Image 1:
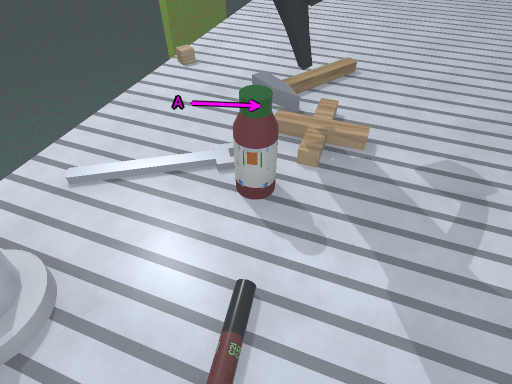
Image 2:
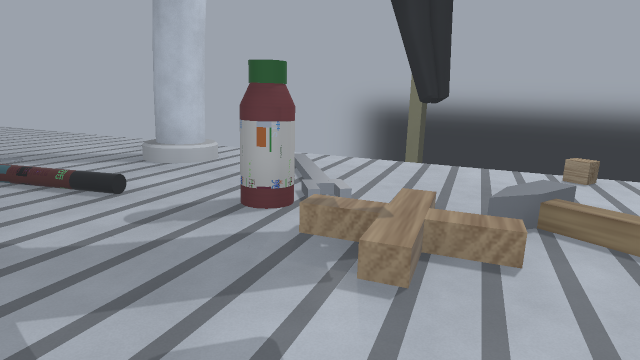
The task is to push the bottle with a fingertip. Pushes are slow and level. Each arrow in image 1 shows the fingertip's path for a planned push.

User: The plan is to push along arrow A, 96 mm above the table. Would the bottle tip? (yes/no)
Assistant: yes
